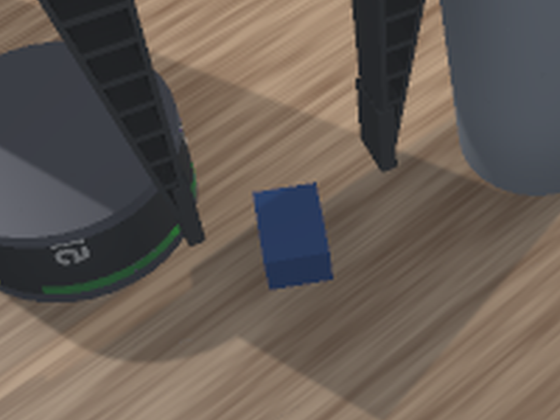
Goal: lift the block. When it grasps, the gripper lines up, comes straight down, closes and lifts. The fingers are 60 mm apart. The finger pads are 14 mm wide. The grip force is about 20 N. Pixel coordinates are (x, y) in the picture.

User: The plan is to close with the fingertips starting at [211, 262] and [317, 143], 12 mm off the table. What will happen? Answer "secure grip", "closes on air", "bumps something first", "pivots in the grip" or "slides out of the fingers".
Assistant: slides out of the fingers
